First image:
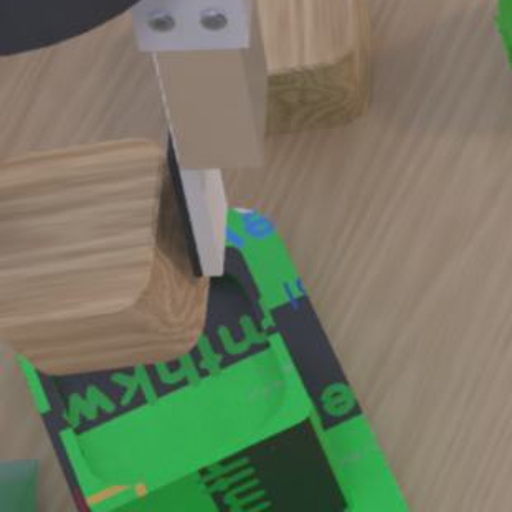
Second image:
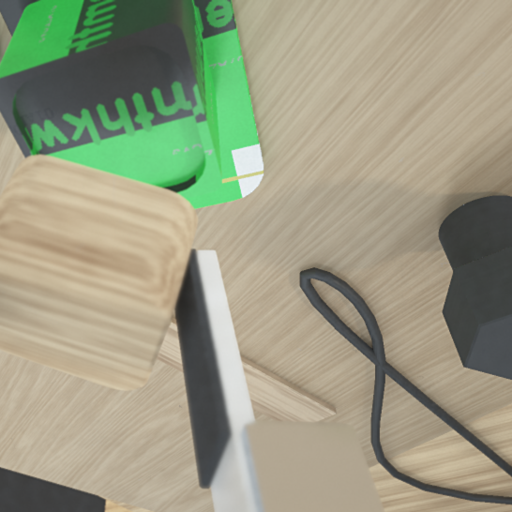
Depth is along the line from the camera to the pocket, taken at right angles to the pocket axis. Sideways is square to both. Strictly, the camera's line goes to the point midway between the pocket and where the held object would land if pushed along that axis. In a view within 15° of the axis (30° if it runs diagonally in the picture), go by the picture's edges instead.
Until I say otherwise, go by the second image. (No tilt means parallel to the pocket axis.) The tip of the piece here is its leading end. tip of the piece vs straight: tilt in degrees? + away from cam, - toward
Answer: -6°
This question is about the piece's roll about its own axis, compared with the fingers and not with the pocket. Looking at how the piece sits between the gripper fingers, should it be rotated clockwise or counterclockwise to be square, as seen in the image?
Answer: Counterclockwise
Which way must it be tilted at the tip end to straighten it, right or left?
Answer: left
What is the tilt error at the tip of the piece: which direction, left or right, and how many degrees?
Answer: Right, 11°
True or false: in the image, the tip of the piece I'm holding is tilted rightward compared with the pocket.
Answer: True
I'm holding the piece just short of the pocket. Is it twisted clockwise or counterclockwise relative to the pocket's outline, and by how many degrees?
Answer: Clockwise, 27 degrees.
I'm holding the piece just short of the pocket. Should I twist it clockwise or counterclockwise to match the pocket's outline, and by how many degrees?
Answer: Counterclockwise, 27 degrees.
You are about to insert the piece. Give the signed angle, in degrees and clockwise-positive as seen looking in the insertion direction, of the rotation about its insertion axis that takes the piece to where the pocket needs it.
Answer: -27°
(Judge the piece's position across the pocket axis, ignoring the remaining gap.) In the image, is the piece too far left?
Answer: No
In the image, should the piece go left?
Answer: Yes
